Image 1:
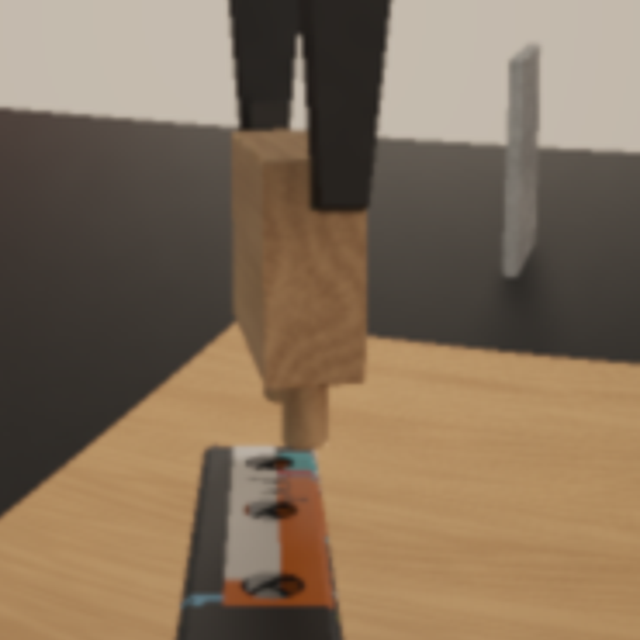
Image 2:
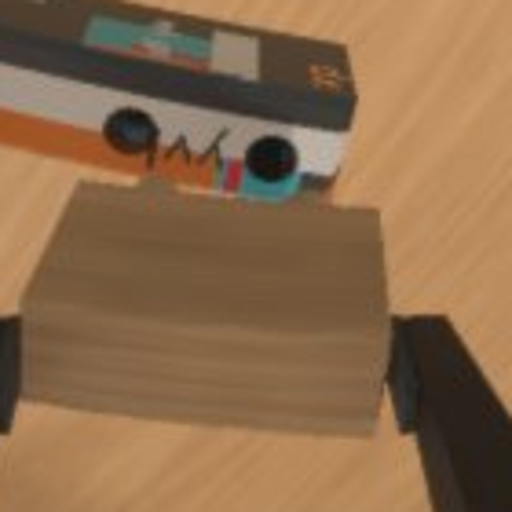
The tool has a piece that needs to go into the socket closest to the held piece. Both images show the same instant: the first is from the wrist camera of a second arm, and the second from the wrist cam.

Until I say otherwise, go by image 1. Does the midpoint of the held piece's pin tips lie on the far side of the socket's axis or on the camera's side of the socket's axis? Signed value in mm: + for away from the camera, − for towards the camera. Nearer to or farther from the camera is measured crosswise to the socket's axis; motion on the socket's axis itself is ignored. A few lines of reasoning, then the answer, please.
Image 1: leading end at (293, 418), socket at (270, 484)
Image 2: leading end at (230, 203), socket at (201, 146)
Let g be the gap along the axis, d the offset away from image 1's camera, and s the offset to the right in image 1
s ≈ 4.3 mm
In image 1 it looks 12.7 mm out along the axis: 0.93 g + 0.36 d = 12.7
In image 2 it looks 5.9 mm across the axis (right is positive): 0.99 d - 0.13 s = 5.9
Solving: g = 11.1 mm, d = 6.5 mm
So: 6.5

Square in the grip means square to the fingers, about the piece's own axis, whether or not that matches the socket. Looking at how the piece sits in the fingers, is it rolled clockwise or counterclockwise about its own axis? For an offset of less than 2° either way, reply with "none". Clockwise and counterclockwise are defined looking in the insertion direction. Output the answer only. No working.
Clockwise

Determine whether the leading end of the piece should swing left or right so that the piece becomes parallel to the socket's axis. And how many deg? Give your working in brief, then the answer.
Leading end at (293, 418)
50 mm back along its center line: (291, 157)
If it were straight, that would be at (294, 155)
The difference has a component of 3.1 px left
At about 5.52 px/mm, that's 3.1 / 5.52 = 0.6 mm
Its rear end leans asin(0.6 / 50) = 1° that way, so its leading end points right
So: Left, 1°

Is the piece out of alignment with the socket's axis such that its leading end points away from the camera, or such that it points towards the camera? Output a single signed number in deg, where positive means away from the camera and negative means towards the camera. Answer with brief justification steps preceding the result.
If it were straight, the piece would be seen about 72° from end-on
It's seen about 69° from end-on
Its rear end leans 72 - 69 = 3° towards the camera, so its leading end points away from the camera
So: 3

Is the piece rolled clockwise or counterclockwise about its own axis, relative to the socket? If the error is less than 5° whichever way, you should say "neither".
Counterclockwise

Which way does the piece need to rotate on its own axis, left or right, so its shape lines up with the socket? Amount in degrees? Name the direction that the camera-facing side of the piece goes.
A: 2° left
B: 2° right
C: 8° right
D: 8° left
D
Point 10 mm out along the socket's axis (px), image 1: (270, 434)
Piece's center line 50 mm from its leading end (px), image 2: (201, 367)
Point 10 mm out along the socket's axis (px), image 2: (198, 170)
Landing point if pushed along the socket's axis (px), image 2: (232, 174)
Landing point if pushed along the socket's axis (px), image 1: (293, 473)

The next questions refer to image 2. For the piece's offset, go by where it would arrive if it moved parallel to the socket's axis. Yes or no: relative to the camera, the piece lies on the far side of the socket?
Yes

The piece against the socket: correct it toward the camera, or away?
toward the camera
